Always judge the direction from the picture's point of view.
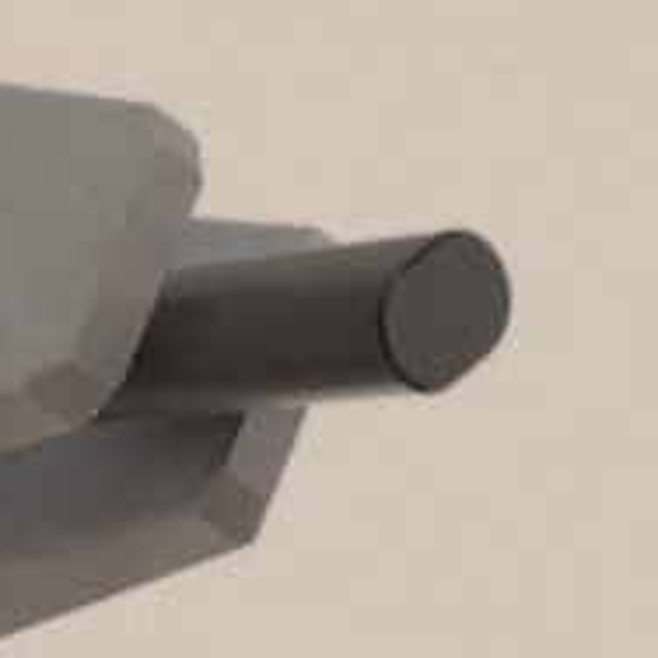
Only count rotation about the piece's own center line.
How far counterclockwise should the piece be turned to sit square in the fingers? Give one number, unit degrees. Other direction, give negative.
28
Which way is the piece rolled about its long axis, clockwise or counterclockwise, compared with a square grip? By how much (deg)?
Clockwise, 28 degrees
